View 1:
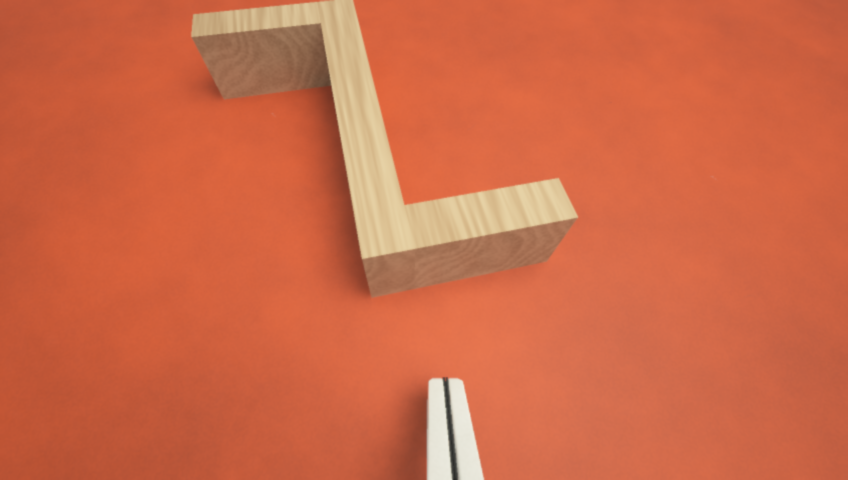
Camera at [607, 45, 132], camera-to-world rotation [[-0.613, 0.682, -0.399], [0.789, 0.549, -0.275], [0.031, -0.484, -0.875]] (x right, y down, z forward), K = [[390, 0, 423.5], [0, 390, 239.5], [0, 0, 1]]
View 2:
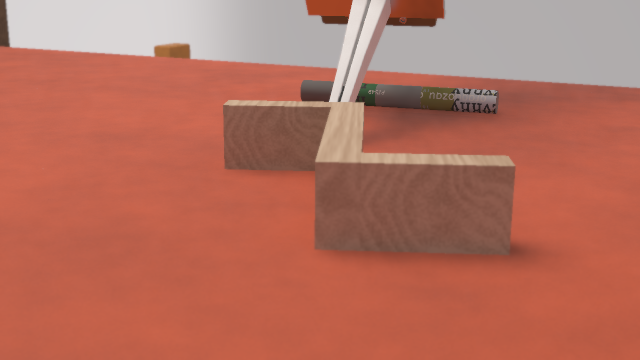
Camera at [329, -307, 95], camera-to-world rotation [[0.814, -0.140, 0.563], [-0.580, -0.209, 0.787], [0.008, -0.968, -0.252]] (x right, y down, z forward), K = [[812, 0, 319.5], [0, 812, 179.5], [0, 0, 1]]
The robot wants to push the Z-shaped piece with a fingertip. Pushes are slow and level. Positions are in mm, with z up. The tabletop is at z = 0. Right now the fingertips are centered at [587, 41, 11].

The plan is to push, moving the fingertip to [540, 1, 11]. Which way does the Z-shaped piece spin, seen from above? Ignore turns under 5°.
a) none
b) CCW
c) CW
b

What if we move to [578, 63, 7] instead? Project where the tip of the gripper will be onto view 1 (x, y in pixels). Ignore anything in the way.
[520, 412]
